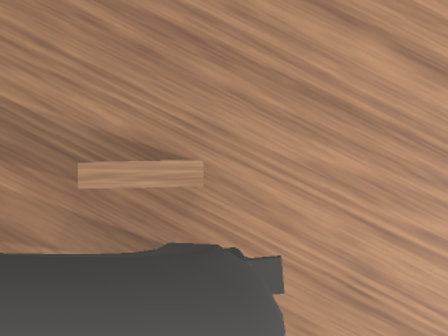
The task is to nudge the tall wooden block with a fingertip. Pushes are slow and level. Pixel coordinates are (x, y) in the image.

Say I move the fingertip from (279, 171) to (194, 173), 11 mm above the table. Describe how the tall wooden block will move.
It slides along with almost no turn.

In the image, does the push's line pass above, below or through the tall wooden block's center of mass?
Through it

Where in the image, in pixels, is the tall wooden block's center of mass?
(144, 174)

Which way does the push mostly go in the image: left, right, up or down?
left
